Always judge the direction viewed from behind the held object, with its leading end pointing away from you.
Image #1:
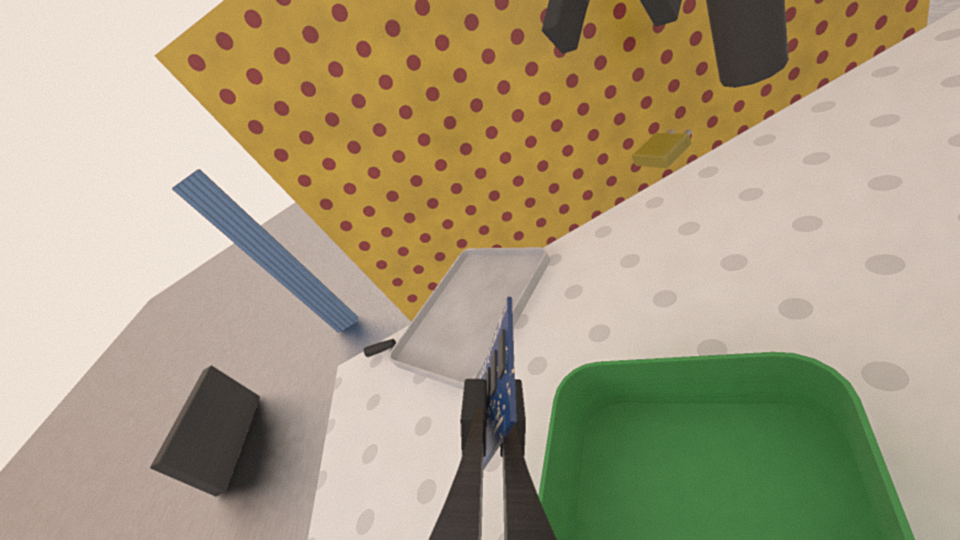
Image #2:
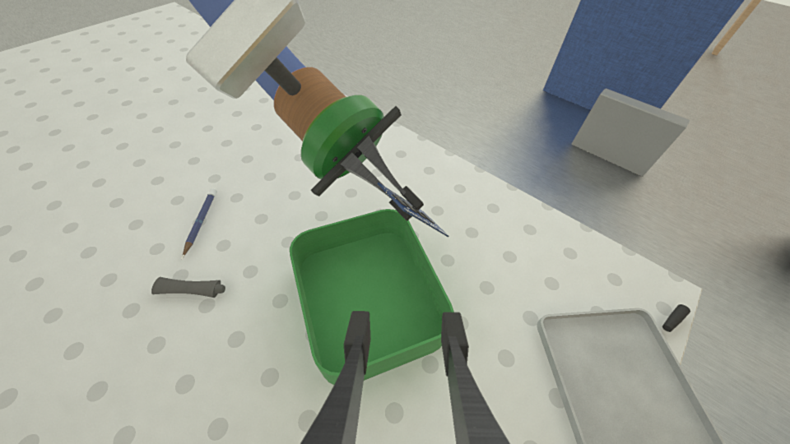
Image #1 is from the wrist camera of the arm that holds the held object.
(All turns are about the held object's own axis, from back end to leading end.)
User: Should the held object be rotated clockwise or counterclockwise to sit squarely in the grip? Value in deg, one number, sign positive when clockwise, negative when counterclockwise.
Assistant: -10

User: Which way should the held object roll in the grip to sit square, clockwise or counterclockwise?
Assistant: Counterclockwise
